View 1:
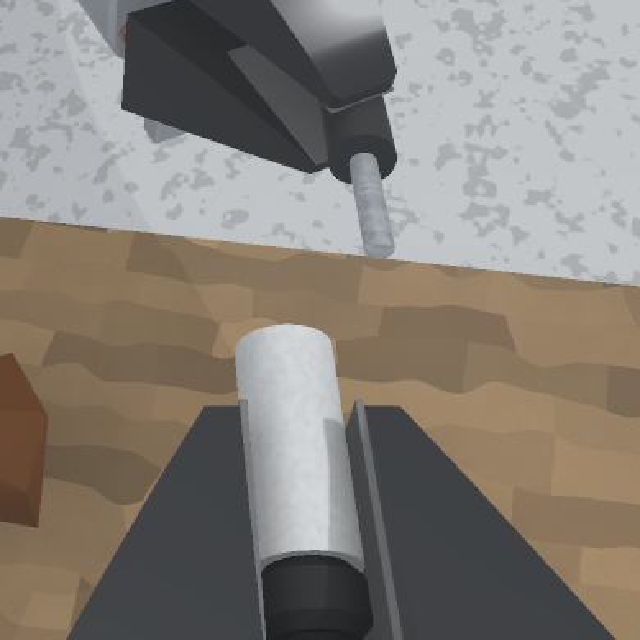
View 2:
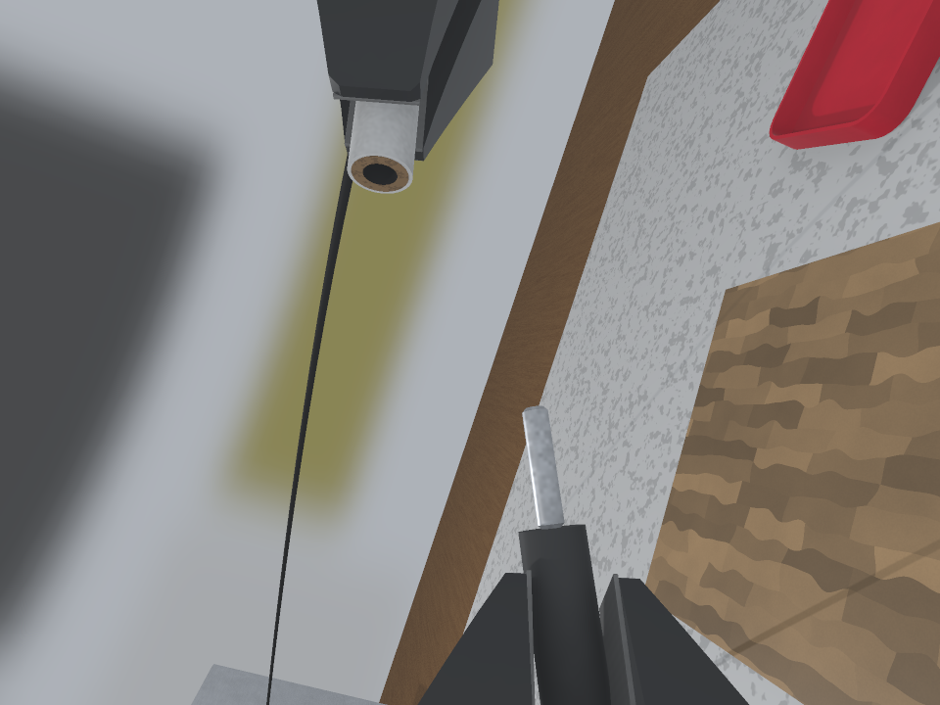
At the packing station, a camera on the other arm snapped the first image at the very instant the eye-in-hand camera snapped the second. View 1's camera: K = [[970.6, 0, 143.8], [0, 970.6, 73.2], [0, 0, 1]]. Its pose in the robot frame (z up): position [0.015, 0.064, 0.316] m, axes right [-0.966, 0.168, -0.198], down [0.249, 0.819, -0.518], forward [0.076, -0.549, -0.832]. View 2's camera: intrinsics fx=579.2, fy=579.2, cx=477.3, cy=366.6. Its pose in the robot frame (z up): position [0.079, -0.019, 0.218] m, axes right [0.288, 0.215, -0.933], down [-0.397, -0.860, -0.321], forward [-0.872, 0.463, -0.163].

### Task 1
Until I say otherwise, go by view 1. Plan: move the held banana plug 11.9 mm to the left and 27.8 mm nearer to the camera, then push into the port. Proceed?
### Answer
Not yet. Tilt the held banana plug's back end 10° nearer to the camera, pivoting on its tip. Then make that move, and guide it straight in.
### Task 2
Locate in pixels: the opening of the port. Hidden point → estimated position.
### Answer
(283, 349)
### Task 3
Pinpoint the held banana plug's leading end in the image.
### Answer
(380, 251)
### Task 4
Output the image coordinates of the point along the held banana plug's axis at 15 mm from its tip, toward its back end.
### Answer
(365, 174)
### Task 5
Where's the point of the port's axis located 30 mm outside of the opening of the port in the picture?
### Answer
(256, 109)
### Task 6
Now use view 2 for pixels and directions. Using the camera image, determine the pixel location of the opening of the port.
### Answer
(380, 174)
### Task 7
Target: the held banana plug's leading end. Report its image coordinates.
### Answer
(534, 407)
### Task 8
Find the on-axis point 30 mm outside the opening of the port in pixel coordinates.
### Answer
(356, 384)
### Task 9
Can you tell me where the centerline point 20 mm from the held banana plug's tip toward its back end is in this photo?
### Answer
(553, 542)
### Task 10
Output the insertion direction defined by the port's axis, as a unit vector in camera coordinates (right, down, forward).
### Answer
[0.04, -0.95, 0.30]
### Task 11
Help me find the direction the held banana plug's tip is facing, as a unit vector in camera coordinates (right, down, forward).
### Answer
[-0.12, -0.96, 0.24]
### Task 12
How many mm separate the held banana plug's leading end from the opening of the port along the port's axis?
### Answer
27.2 mm
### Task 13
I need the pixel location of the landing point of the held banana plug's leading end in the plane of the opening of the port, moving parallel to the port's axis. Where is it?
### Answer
(536, 250)
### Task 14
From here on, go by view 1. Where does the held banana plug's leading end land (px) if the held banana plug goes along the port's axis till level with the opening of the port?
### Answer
(422, 459)
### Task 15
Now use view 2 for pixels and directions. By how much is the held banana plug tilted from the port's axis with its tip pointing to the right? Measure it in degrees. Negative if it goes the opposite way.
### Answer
-9
